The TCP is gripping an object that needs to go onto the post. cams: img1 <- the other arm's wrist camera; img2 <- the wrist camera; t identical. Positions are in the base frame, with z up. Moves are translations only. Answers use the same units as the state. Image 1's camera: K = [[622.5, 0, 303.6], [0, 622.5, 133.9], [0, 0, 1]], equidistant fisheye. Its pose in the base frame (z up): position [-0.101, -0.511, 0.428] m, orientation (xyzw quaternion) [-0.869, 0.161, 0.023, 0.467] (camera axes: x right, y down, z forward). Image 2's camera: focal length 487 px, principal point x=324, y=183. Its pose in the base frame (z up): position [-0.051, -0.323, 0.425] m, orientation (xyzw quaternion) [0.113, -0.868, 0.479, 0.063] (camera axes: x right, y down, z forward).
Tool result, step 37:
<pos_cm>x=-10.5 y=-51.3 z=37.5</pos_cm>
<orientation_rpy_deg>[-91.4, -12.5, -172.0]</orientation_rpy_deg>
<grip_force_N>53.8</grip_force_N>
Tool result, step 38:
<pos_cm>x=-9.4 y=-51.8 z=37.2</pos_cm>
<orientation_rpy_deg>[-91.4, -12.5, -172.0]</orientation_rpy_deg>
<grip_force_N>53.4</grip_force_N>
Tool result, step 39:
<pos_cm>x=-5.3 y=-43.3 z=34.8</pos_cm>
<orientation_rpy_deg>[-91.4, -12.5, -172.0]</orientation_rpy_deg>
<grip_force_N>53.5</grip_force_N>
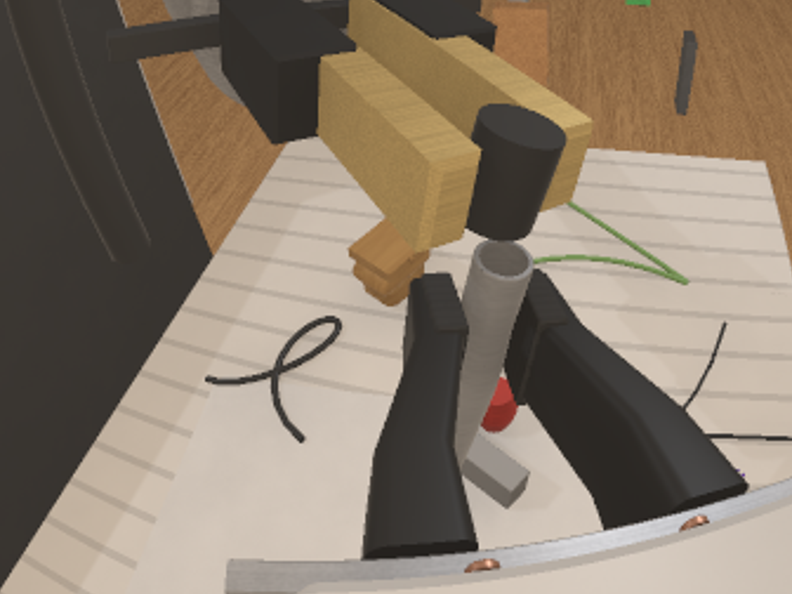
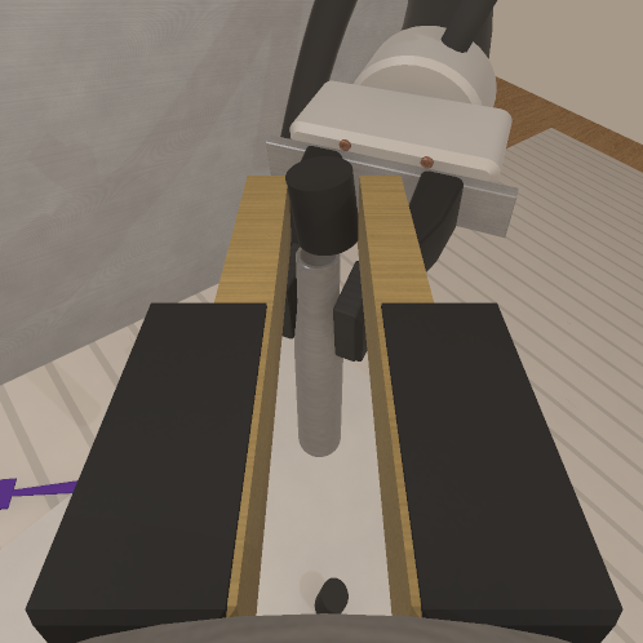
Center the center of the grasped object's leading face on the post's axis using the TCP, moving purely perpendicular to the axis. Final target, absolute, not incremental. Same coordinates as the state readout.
x=-4.9 y=-43.6 z=34.7

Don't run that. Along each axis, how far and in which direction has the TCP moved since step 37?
x=5.2 y=8.0 z=-2.7
